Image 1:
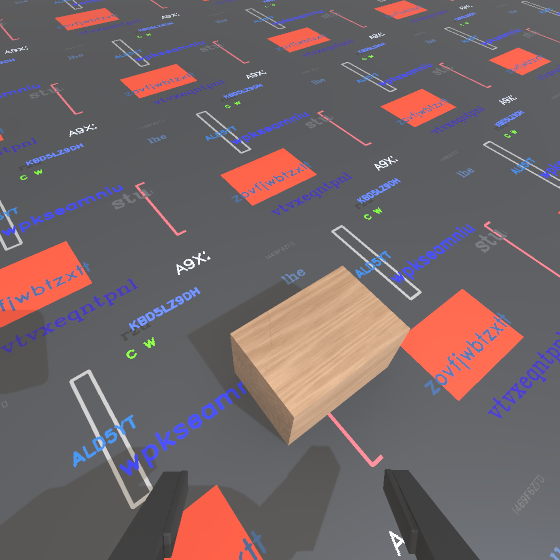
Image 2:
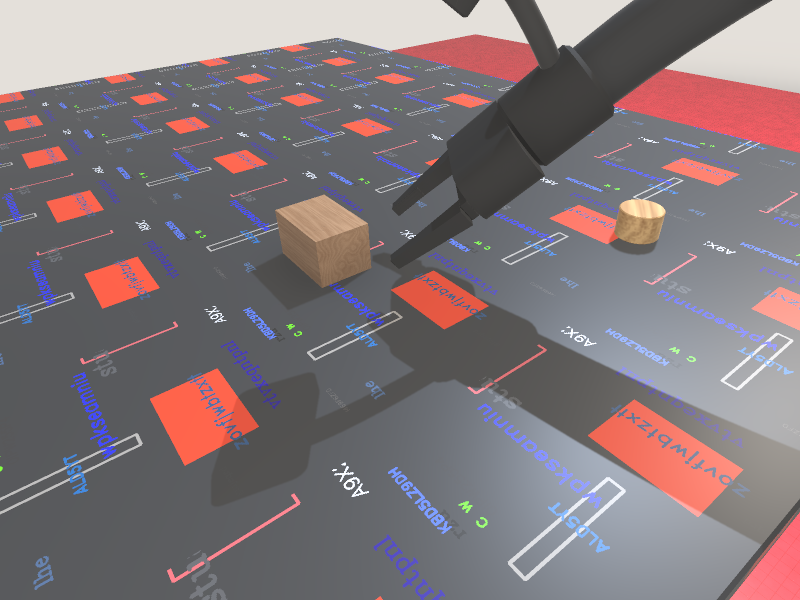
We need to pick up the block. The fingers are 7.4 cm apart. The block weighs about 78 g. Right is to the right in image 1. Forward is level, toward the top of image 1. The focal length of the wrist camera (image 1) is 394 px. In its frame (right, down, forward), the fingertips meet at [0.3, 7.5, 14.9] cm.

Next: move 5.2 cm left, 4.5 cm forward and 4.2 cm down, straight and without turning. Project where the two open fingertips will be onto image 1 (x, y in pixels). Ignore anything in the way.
[111, 399] and [253, 399]

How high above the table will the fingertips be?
-0.9 cm

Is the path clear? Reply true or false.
false
